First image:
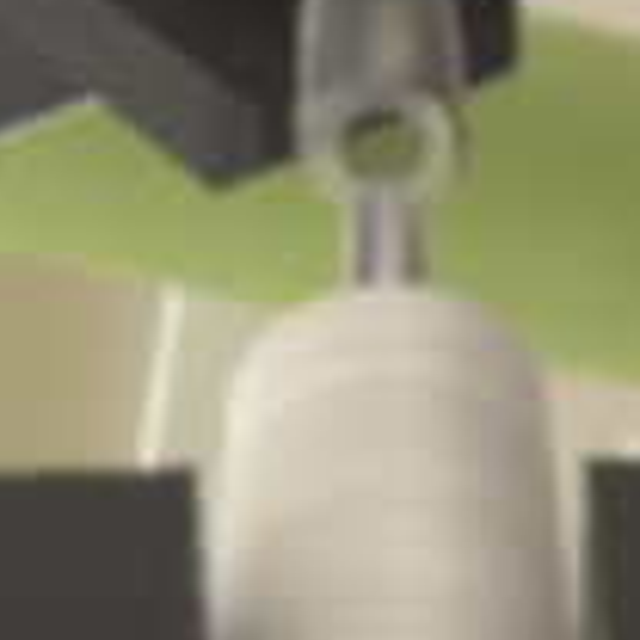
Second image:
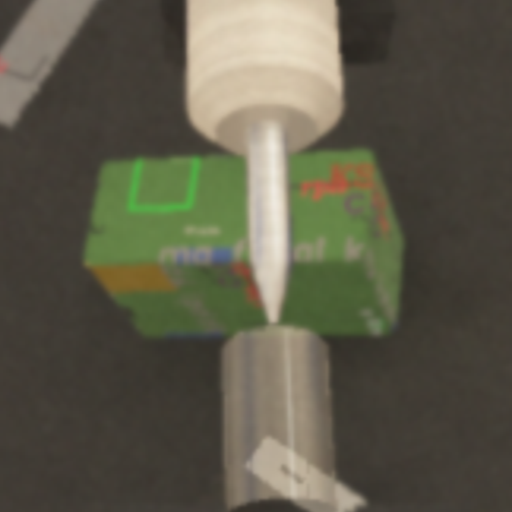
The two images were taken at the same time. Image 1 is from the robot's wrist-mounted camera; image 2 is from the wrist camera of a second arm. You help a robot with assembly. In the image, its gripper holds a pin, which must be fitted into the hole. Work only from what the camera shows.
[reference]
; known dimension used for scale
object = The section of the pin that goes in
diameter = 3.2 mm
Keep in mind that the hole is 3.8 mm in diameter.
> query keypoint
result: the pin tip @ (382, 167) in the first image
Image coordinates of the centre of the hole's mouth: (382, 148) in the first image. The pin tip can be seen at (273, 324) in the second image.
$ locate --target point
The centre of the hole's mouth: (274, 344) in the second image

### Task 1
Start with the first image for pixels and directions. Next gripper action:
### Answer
It's lined up and straight, so slide it straight in.
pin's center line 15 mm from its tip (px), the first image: (388, 375)
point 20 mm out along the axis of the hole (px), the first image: (389, 432)
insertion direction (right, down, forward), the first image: [-0.01, -0.45, 0.89]
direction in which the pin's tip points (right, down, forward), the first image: [-0.01, -0.45, 0.89]
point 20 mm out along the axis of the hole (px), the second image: (265, 100)
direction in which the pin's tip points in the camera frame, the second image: [0.04, 0.90, -0.43]
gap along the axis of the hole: 0.0015 m
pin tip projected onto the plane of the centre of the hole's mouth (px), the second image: (274, 344)
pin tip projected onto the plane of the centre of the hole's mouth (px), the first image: (382, 148)
